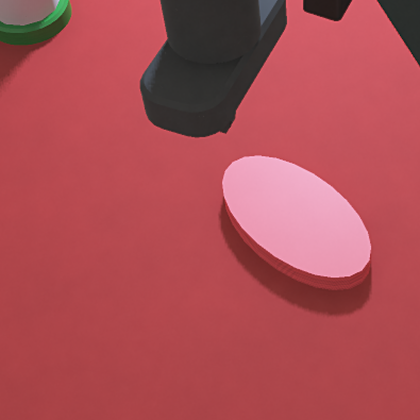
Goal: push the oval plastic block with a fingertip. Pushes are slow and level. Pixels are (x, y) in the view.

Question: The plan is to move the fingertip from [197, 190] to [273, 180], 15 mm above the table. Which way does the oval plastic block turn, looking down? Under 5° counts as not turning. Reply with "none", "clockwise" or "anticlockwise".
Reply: clockwise

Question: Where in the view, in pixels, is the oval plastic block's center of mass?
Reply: [295, 220]

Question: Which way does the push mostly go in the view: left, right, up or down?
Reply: right
